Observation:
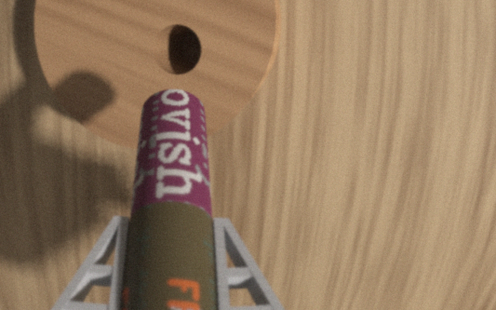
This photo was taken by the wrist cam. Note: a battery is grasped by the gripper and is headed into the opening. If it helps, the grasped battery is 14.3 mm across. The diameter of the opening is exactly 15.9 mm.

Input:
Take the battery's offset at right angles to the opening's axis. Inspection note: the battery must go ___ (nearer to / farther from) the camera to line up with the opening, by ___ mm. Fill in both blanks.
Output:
Farther from, 5.6 mm
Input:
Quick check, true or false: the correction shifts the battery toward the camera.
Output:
False
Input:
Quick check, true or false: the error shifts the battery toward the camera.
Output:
True
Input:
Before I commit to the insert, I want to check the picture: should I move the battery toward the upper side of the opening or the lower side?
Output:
Move it toward the upper side in the picture.
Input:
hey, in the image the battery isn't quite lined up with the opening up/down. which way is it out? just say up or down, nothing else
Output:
down
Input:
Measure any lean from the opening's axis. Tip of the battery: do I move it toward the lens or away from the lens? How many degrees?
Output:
Toward the lens, 6.2°
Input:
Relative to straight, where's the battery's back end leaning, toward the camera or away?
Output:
It's leaning toward the camera.
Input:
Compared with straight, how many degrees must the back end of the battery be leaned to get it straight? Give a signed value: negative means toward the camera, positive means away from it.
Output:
+6.2°
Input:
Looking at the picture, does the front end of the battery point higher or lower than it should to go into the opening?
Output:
higher
